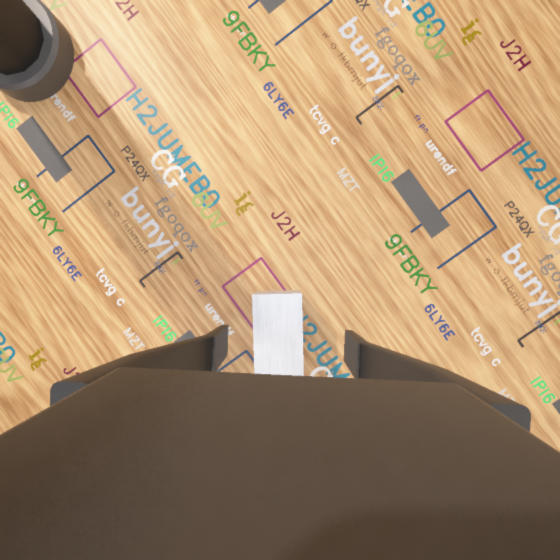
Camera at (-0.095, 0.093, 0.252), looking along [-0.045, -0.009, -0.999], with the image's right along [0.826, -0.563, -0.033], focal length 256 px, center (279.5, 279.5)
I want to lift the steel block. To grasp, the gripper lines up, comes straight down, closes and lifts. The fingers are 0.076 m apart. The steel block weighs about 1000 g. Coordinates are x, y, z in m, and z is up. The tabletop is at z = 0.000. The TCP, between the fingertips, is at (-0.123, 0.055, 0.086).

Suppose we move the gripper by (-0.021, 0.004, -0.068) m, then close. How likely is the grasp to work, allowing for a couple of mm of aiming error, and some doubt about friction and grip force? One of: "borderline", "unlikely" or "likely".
likely

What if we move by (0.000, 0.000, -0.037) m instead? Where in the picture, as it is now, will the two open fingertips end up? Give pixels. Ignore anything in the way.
(238, 327) and (333, 331)

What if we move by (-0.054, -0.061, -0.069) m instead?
(234, 405) and (315, 409)

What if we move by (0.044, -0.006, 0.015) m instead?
(289, 314) and (419, 319)

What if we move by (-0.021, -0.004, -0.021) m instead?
(214, 353) and (317, 357)

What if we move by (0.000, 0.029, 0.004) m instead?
(201, 304) and (319, 309)

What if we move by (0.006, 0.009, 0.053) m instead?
(201, 347) and (370, 355)

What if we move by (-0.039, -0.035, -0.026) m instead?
(220, 396) and (319, 401)

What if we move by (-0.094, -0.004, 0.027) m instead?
(87, 448) and (219, 456)
